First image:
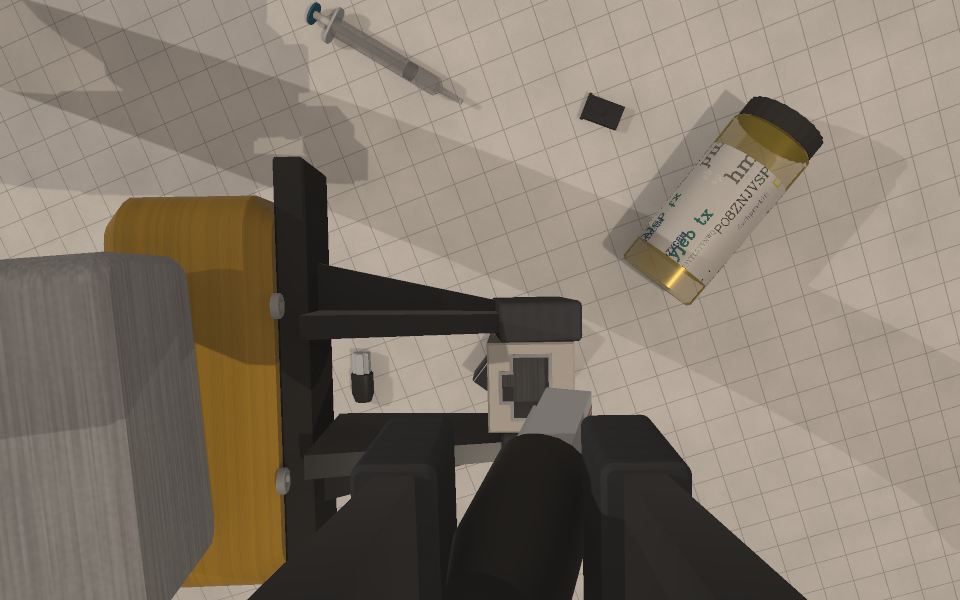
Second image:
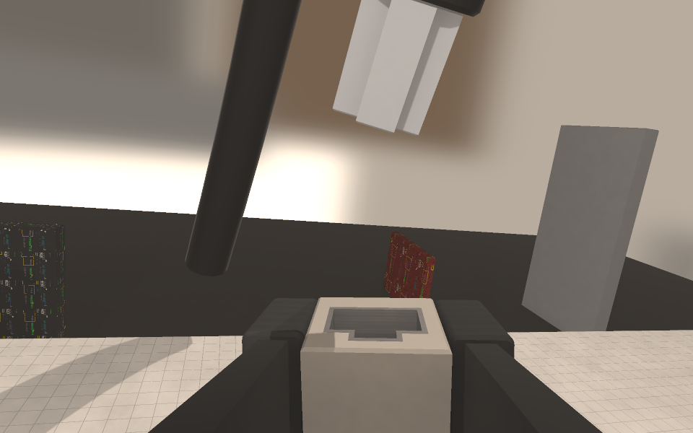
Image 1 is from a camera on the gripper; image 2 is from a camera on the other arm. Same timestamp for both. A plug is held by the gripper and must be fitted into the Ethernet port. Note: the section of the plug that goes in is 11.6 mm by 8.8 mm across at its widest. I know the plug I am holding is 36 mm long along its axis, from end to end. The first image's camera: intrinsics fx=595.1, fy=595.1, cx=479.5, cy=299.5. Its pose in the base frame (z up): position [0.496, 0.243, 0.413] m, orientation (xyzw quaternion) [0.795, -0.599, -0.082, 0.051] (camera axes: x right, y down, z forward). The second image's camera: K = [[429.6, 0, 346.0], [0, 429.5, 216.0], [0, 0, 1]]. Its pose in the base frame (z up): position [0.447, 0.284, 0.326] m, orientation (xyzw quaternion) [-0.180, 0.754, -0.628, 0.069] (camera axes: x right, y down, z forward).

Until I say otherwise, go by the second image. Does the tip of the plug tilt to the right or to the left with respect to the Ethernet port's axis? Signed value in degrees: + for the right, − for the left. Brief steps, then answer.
Tip at (376, 116)
10 mm back along its center line: (400, 41)
If it were straight, that would be at (375, 39)
The difference has a component of 23.8 px to the right
At about 7.83 px/mm, that's 23.8 / 7.83 = 3.0 mm
Its back end leans asin(3.0 / 10) = 17° that way, so its tip points to the left
So: -17

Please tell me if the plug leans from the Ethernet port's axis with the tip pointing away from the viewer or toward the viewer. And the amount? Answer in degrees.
Away, 18 degrees

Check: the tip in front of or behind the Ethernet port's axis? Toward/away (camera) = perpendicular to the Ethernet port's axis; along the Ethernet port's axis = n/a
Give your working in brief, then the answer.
Tip at (376, 116), Ethernet port at (375, 319)
Gap along the axis ≈ 27.0 mm
Pushed straight in, it lands at (376, 305)
Its miss has a component of 14.1 px away from the viewer
Scale that way ≈ 2.81 px/mm
Offset = 14.1 / 2.81 = 5.0 mm
So: Behind
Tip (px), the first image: (570, 423)
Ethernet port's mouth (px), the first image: (531, 387)
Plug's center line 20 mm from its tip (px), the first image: (535, 511)
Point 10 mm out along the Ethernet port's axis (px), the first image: (532, 398)
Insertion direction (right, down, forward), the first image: [0.06, -0.04, 1.00]
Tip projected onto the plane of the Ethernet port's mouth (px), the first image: (557, 388)

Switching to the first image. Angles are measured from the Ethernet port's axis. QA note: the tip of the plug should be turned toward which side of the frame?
Left

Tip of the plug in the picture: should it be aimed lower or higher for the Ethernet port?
lower

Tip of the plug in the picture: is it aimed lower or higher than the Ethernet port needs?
higher
